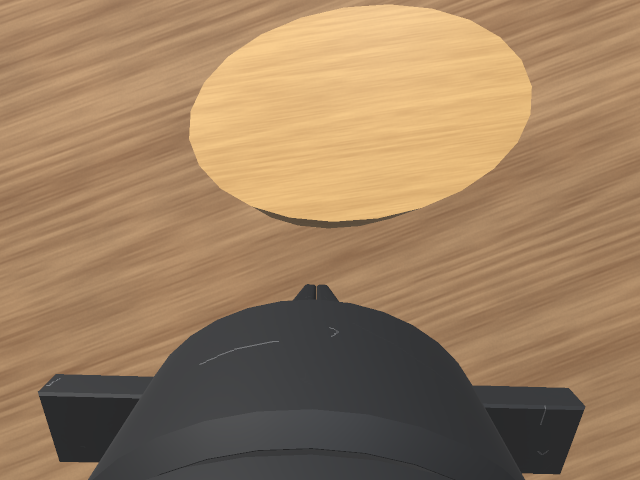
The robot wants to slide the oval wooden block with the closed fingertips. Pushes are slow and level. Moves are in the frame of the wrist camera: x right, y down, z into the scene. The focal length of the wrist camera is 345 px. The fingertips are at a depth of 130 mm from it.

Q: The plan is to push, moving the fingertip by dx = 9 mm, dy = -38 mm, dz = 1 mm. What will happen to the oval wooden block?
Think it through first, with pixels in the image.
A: The push goes from [316, 291] to [339, 191].
In the image, it goes mostly up.
The center of mass is at [353, 135]. Projected to the push's height, it's at [350, 144].
The push's line passes through the center of mass.
Pushing up, through the center of mass, slides it with almost no turn.
Answer: It slides along with almost no turn.
